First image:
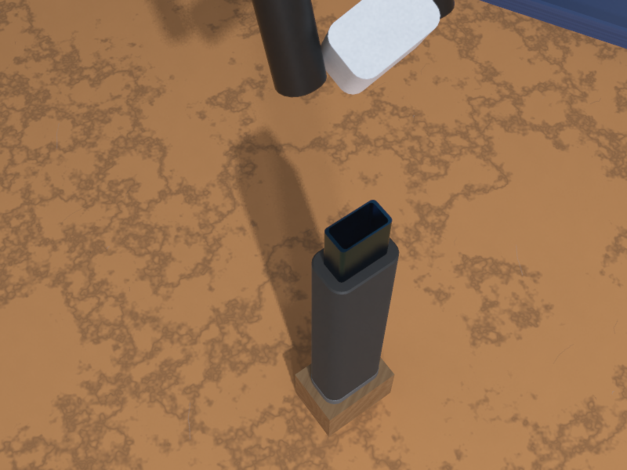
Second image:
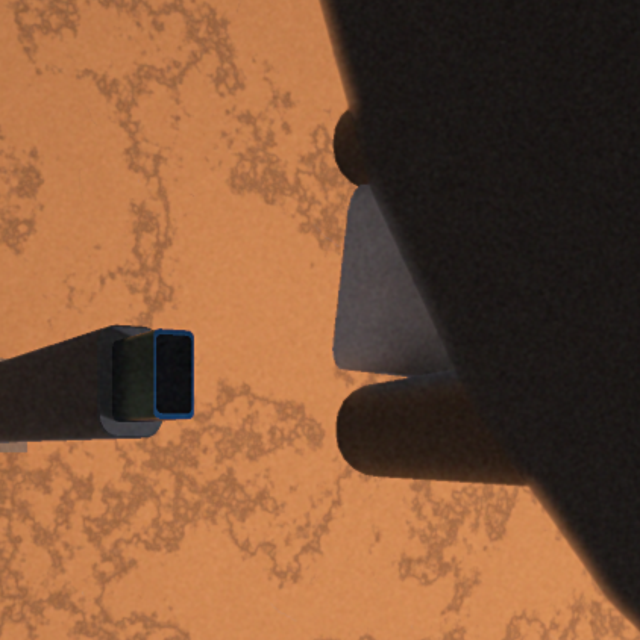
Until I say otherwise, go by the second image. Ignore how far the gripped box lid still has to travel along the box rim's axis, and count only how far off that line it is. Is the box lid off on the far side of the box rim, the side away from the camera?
No

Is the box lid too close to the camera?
Yes.

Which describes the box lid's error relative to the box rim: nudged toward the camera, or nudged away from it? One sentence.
It's nudged toward the camera.

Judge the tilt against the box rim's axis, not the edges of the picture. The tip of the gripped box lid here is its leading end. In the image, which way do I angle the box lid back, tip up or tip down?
Tip down

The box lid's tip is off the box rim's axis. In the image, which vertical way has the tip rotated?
Up

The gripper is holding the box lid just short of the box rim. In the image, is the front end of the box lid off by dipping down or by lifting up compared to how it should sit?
up

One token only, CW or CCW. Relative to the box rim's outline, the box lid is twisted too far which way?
CCW

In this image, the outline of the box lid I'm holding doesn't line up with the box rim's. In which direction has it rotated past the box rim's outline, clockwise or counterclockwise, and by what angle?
Counterclockwise, 5.2°.

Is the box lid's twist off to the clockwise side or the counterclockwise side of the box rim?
counterclockwise

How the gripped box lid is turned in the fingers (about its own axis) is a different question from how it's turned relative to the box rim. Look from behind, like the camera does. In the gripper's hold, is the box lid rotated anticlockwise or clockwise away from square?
It's rotated anticlockwise by 7.7 degrees.

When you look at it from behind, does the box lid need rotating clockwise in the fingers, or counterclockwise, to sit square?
clockwise

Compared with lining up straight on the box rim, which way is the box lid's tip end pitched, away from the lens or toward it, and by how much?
Toward the lens, 24.2°

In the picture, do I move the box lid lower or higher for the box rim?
Move it lower in the picture.

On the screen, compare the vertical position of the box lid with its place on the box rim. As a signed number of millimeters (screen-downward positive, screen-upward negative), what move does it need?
+8.9 mm
